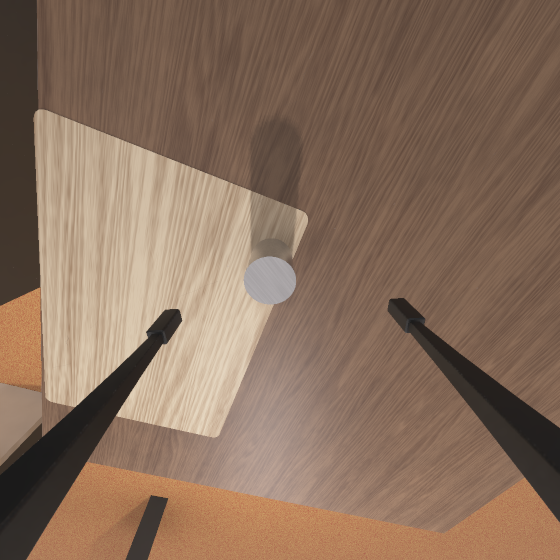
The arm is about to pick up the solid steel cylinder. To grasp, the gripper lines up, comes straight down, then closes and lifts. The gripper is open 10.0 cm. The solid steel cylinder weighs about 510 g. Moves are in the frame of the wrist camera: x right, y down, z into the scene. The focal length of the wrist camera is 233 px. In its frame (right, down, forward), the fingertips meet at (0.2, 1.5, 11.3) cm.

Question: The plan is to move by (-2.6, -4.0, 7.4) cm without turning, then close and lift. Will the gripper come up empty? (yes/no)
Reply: yes
